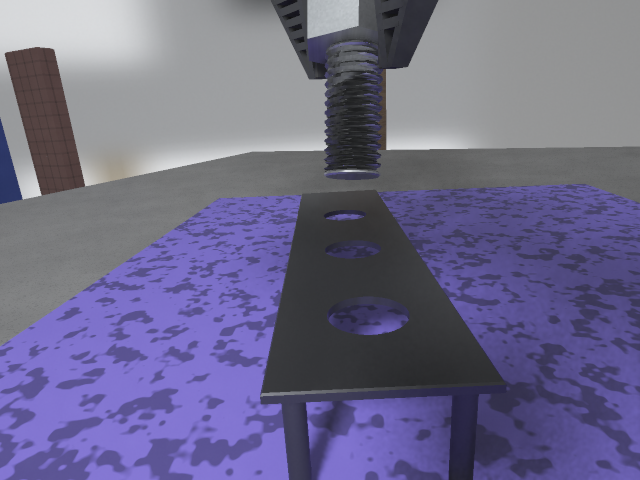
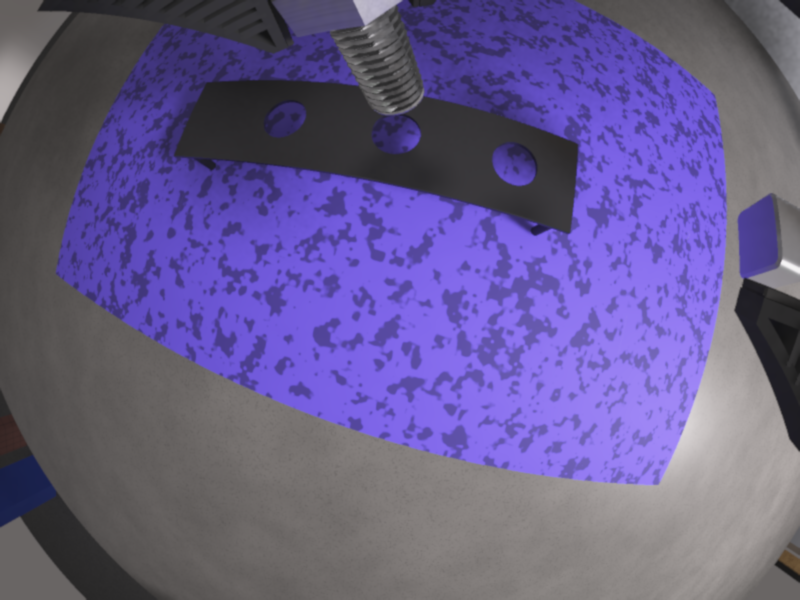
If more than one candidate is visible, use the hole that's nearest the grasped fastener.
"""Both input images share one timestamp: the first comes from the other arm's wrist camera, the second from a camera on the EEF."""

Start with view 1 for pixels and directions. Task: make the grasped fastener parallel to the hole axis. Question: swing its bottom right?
yes
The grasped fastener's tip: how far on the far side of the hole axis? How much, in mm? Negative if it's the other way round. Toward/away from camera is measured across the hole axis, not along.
-0.8
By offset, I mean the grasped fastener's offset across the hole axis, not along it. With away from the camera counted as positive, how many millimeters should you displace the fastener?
0.8 mm
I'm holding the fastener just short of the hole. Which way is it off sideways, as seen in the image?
Right.
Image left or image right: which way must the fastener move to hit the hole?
Image left
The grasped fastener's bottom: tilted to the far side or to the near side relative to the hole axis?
near side
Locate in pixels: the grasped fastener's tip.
(352, 176)
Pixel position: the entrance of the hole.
(352, 248)
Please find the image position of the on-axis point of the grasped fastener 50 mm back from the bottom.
(354, 28)
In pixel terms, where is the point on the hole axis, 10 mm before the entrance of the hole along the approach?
(351, 222)
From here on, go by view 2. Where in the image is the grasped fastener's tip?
(397, 95)
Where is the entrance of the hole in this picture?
(396, 132)
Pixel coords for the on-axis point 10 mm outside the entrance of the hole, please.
(395, 120)
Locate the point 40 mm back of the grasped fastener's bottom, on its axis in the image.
(355, 3)
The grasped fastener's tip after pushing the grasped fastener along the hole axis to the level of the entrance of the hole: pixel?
(398, 131)
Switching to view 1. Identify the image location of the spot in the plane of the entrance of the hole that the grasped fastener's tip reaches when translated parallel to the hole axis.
(354, 249)
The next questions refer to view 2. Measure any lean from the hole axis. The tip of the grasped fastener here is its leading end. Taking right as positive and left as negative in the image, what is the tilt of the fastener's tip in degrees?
14°
